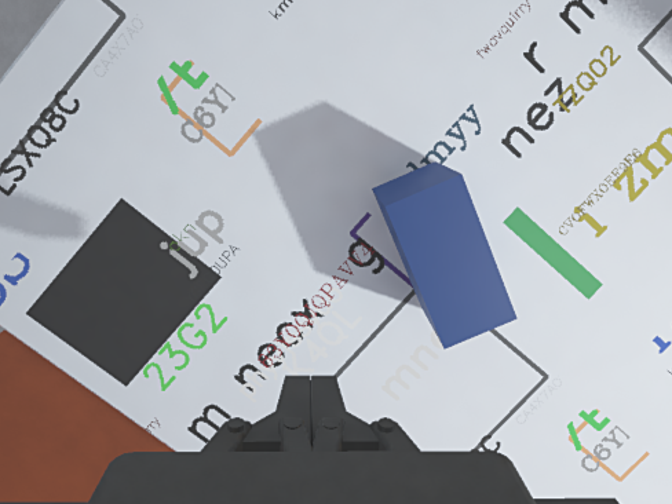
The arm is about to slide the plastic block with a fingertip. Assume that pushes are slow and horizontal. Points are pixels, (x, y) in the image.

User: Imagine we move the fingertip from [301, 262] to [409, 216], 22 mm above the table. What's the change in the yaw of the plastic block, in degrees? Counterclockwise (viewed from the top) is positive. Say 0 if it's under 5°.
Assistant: -31
